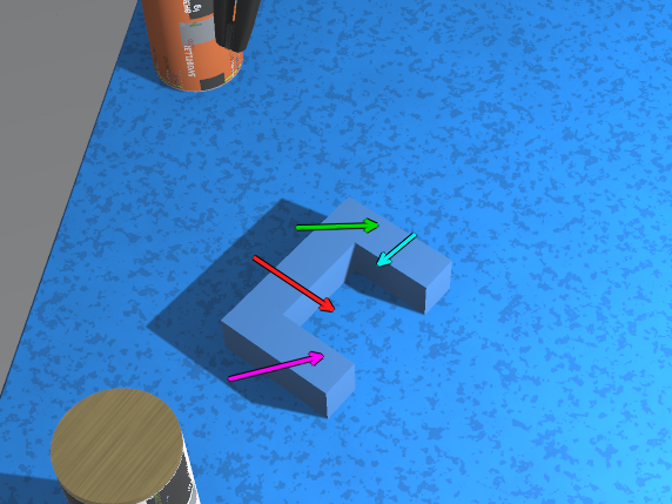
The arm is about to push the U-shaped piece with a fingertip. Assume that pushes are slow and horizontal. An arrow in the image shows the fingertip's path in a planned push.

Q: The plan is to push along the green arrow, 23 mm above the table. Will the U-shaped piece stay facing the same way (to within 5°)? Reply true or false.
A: false
